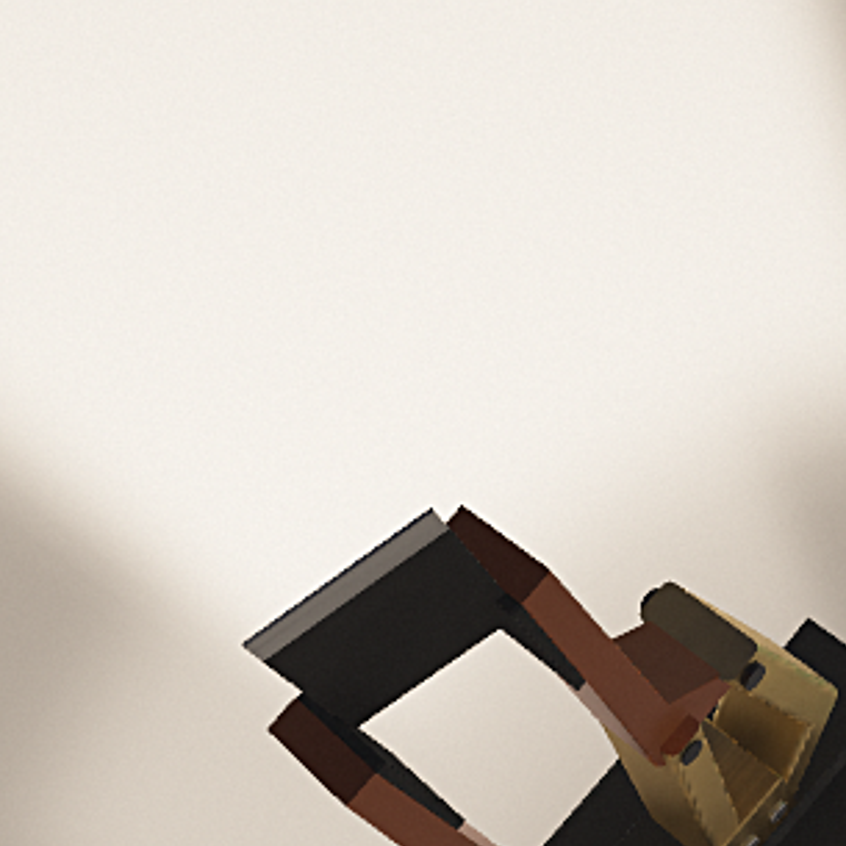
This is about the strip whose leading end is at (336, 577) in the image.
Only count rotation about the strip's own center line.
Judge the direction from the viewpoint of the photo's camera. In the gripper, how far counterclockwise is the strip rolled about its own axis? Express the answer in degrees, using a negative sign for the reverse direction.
-17
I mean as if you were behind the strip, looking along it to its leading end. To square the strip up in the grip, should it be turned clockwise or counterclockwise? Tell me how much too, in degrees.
17° clockwise
